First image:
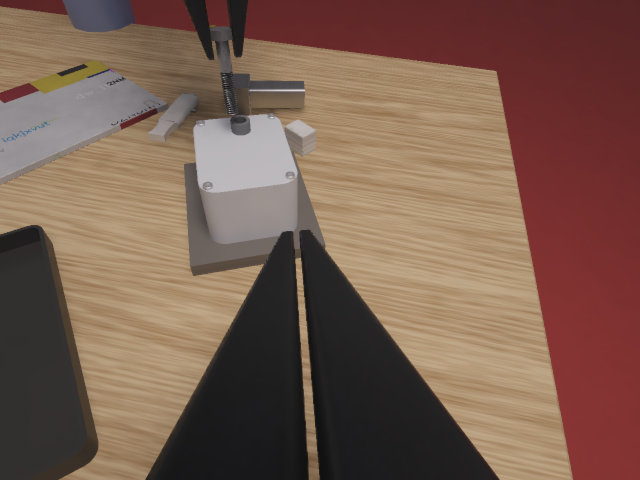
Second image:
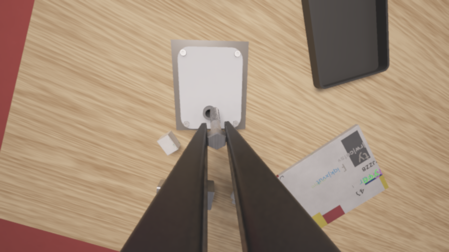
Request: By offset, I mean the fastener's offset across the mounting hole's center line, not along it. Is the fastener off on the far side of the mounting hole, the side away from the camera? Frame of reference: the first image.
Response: No

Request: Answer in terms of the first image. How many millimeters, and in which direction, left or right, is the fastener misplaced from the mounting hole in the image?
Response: 4.3 mm, left

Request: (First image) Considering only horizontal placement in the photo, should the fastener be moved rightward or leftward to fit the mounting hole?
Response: It should be moved rightward.

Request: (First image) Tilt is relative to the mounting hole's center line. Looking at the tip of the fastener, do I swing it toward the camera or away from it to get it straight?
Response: Away

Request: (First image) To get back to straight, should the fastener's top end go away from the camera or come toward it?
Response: Toward

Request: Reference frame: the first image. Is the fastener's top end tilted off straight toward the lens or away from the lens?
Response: Away from the lens, 15 degrees.
